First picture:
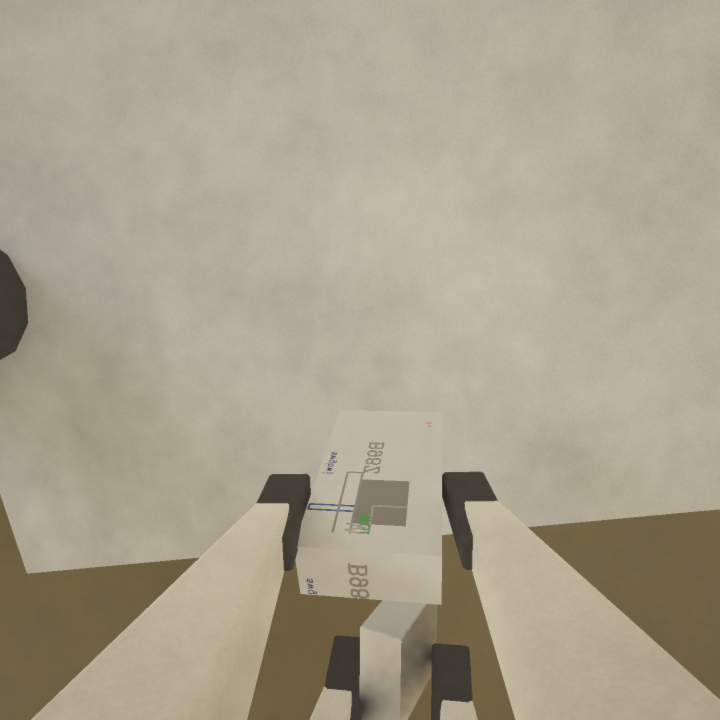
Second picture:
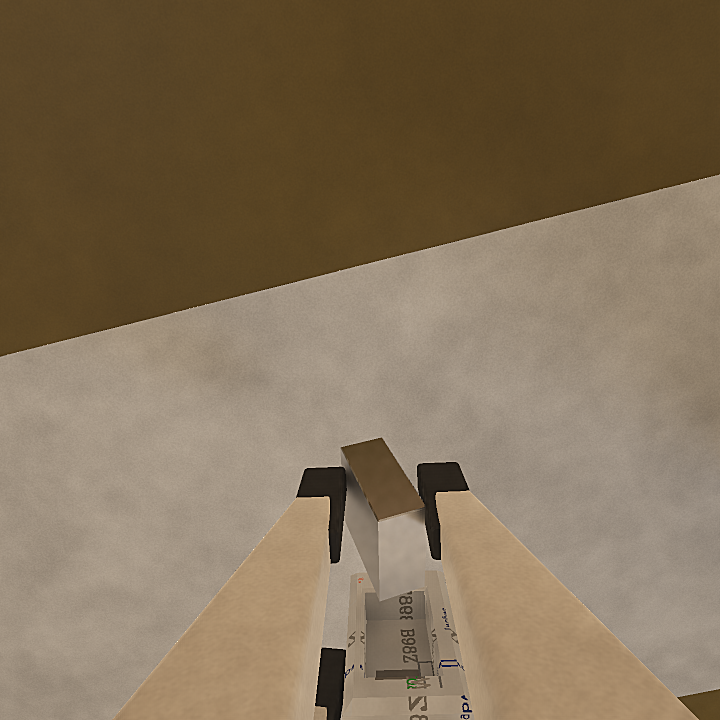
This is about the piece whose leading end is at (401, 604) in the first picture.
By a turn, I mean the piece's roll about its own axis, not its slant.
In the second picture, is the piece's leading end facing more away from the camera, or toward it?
Away
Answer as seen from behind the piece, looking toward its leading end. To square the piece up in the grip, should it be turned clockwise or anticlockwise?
Clockwise
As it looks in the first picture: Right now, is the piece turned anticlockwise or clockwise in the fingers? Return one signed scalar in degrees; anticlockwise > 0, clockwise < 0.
-19
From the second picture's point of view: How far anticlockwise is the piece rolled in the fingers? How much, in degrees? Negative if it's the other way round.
19
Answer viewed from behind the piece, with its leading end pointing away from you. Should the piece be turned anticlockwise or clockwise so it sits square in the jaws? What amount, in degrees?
19° clockwise
